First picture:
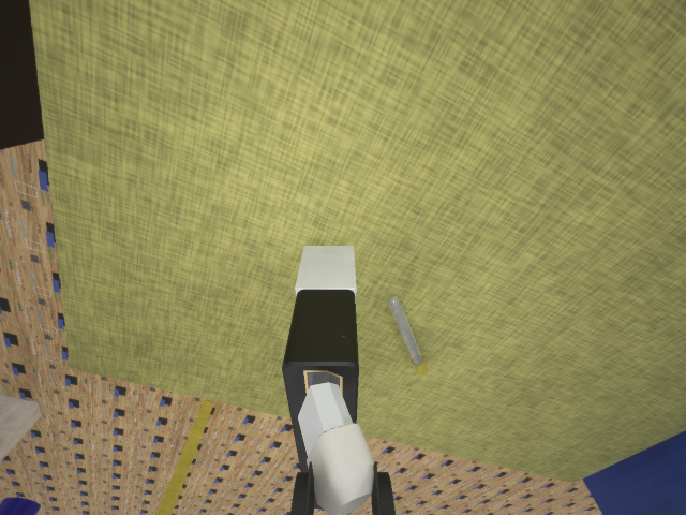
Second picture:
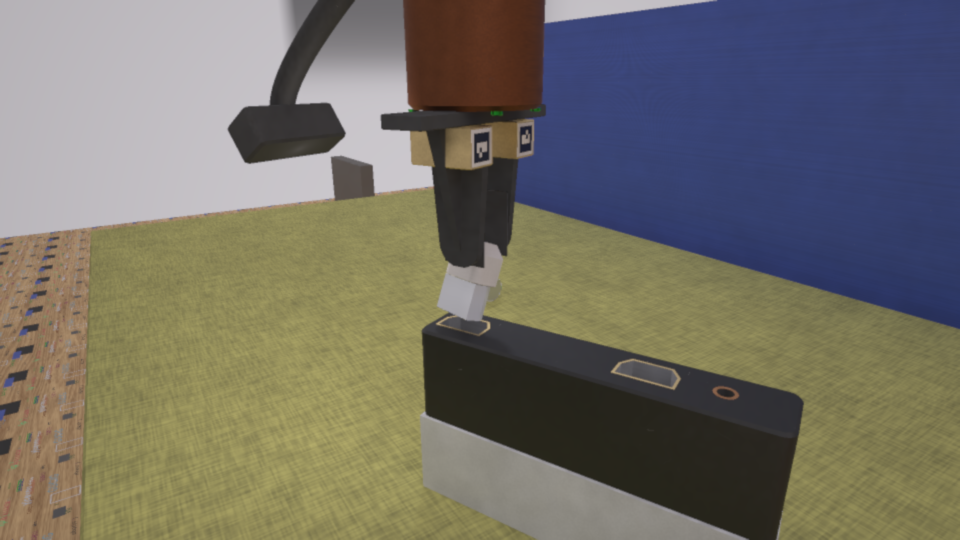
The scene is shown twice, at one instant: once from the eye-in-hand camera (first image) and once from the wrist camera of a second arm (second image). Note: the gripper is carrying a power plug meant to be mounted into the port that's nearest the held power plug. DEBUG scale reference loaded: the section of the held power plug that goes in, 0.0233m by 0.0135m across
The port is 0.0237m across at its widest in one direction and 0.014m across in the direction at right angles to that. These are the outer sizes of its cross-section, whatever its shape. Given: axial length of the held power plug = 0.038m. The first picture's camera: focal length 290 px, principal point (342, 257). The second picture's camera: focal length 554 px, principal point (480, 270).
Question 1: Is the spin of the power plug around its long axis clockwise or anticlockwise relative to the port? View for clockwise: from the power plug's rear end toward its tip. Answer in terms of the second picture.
clockwise
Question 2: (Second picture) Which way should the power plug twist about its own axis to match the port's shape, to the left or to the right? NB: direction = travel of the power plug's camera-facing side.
right
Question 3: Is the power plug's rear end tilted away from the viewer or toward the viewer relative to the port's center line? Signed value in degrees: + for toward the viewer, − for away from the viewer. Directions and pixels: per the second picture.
-15
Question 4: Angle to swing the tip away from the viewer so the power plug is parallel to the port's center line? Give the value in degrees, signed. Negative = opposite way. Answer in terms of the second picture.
+15
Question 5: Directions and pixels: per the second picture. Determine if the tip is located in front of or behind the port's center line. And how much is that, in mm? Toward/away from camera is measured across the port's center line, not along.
in front, 0.7 mm
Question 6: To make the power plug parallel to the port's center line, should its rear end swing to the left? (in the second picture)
yes
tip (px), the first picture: (318, 398)
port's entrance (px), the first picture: (324, 388)
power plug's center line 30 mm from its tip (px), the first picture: (344, 478)
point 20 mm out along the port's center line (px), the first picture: (321, 436)
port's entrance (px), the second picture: (466, 324)
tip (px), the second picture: (461, 314)
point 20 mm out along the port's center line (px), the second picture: (465, 286)
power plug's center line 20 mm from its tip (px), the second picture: (471, 275)
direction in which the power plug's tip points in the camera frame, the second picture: [-0.27, 0.96, 0.06]
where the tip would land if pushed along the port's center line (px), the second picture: (461, 324)
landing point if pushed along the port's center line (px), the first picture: (319, 386)
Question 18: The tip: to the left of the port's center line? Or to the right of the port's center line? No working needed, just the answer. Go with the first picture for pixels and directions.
left
